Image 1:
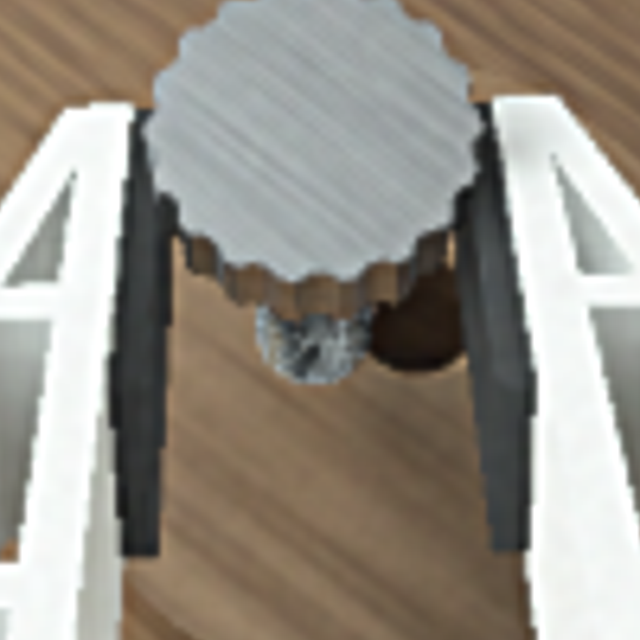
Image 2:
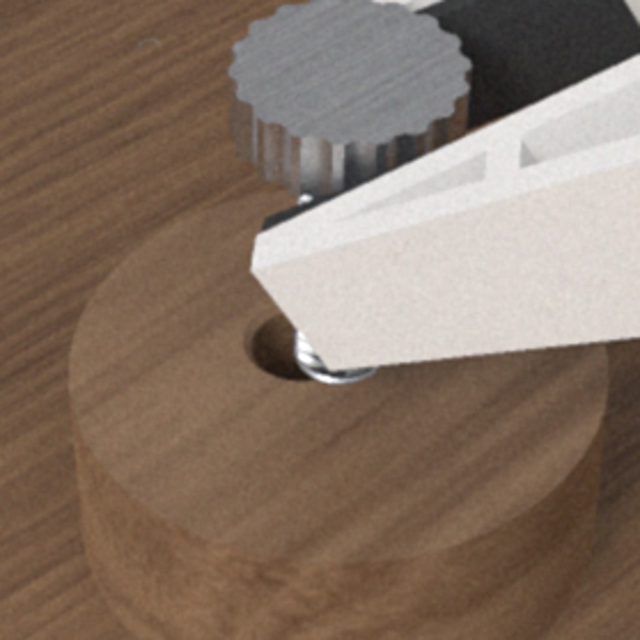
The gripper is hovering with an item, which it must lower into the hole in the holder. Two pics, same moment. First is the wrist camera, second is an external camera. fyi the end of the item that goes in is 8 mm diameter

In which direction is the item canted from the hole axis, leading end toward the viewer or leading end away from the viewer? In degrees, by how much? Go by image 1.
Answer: away, 1.5 degrees
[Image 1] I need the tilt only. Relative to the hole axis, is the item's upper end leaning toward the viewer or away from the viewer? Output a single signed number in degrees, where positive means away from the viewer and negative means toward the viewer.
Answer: -1.5
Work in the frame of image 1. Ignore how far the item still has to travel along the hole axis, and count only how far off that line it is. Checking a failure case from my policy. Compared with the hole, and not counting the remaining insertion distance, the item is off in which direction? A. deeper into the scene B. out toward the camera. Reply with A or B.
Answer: B
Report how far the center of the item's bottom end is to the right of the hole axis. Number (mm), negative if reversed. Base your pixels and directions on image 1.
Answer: -7
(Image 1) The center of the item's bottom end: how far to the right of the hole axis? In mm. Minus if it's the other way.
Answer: -7
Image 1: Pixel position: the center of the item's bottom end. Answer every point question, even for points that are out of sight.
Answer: [314, 333]
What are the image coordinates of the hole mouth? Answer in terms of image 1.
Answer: [415, 309]
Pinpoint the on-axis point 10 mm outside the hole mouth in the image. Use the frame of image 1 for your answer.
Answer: [422, 249]
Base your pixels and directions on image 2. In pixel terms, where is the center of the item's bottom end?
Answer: [339, 354]
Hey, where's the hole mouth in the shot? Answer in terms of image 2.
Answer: [301, 340]
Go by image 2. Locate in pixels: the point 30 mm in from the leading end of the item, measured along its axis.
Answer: [349, 83]
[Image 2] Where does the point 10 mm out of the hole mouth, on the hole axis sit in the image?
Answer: [301, 257]
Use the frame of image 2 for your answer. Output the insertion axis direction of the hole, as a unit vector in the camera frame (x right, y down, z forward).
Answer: [0.02, 0.78, 0.63]
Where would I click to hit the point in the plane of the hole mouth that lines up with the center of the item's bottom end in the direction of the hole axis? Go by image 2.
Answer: [339, 400]
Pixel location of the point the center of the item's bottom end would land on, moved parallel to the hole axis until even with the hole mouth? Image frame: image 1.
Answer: [313, 364]
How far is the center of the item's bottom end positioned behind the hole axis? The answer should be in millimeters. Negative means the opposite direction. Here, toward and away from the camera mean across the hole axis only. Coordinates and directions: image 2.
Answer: -8
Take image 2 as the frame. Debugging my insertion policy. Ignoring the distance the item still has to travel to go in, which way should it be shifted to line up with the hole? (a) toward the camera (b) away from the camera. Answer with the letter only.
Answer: b
